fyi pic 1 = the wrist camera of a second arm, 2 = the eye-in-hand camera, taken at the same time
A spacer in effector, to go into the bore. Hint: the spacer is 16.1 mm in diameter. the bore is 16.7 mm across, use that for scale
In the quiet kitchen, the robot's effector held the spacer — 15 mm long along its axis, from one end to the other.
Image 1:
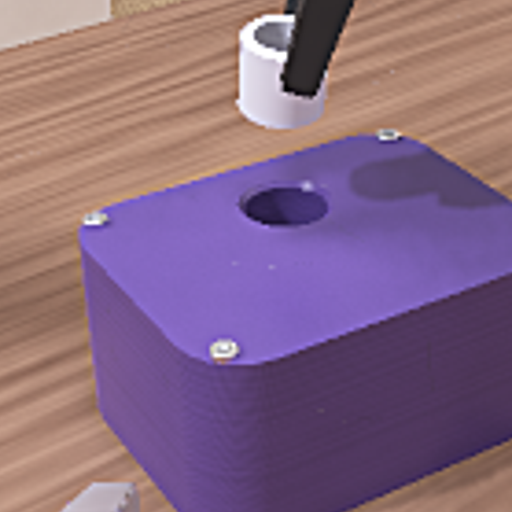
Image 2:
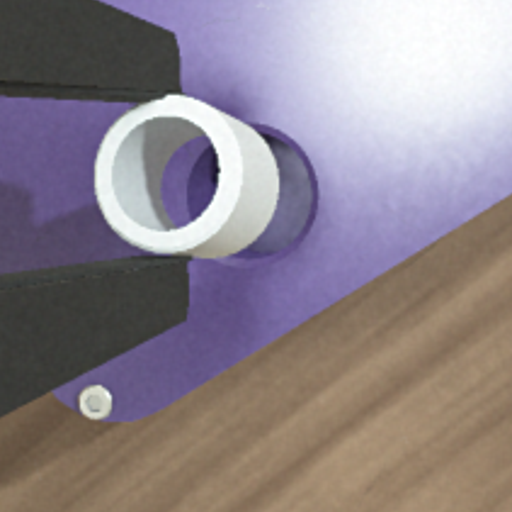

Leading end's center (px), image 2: (209,186)

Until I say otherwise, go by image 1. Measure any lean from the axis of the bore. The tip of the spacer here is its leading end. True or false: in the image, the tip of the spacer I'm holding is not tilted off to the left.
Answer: False

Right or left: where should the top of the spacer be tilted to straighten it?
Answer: left
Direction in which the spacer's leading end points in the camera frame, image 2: [0.37, 0.05, 0.93]
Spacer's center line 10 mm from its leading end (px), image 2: (179,177)

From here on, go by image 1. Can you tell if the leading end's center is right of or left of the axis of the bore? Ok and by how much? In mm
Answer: Left, 0.6 mm

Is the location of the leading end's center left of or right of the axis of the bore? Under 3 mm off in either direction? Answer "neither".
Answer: neither
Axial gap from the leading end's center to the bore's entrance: 21.7 mm
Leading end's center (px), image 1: (281,105)
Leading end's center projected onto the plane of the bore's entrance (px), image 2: (250,183)
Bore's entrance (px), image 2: (246,195)
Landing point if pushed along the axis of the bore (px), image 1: (283,206)

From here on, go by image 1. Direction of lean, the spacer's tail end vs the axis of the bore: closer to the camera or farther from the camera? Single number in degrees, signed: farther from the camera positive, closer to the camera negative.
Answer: -6.7

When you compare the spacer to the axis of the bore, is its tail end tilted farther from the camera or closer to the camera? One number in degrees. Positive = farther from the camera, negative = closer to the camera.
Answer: -6.7

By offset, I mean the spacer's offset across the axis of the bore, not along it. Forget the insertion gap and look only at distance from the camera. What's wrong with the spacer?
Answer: Too close to the camera.

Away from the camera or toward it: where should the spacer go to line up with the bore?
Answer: Away from it
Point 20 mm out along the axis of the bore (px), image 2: (208,200)
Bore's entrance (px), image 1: (286,202)
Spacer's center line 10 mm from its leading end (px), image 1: (284,58)
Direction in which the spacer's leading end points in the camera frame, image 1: [-0.08, 0.77, 0.64]
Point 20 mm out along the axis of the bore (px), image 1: (284,109)

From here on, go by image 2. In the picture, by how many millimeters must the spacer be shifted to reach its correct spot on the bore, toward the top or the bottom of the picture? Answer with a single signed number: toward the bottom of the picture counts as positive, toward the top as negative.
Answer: +1.5 mm

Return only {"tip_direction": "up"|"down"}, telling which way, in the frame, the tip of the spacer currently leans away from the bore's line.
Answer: {"tip_direction": "down"}

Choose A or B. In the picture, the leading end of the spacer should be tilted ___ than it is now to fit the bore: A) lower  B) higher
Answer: B
